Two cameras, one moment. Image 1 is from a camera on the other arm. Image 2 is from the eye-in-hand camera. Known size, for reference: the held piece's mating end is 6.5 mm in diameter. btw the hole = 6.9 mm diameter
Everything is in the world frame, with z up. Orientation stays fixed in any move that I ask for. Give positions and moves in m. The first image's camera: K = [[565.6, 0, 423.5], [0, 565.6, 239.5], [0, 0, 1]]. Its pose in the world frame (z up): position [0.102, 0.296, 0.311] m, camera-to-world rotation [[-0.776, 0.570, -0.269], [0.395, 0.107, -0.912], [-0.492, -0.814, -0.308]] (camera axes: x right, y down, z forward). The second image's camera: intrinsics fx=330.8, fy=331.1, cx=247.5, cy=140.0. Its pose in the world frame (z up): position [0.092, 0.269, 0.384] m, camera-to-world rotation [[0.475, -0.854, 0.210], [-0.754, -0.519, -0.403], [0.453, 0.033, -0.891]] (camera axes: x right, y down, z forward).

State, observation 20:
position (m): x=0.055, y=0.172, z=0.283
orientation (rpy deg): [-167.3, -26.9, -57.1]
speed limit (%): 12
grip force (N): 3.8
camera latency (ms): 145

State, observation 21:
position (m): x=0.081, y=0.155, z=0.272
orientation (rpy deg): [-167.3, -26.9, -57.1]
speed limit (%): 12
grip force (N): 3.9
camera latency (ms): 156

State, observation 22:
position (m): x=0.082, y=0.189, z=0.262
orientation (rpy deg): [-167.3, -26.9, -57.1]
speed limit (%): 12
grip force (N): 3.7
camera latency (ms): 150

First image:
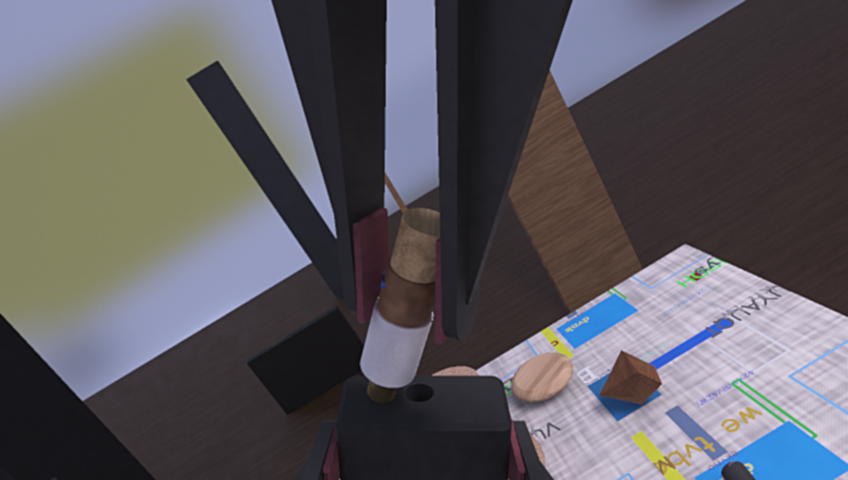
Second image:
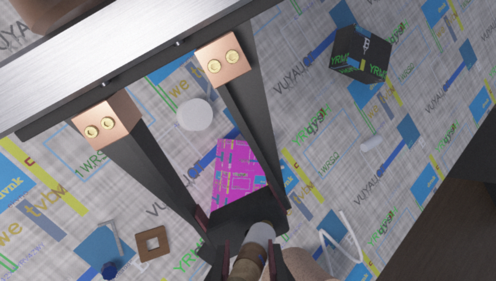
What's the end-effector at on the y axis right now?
0.189
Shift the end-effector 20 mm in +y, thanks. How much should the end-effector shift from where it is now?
x=0.000, y=0.020, z=0.000
